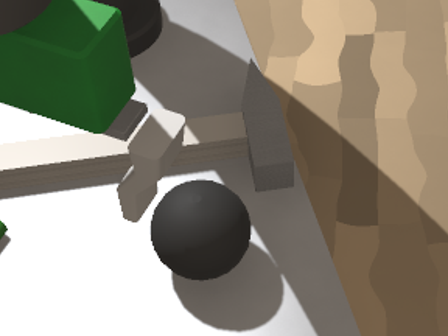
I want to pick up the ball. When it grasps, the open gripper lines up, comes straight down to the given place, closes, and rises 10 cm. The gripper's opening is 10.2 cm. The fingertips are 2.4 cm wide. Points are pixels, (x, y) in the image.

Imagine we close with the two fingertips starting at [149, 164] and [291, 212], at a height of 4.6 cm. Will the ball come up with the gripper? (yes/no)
no
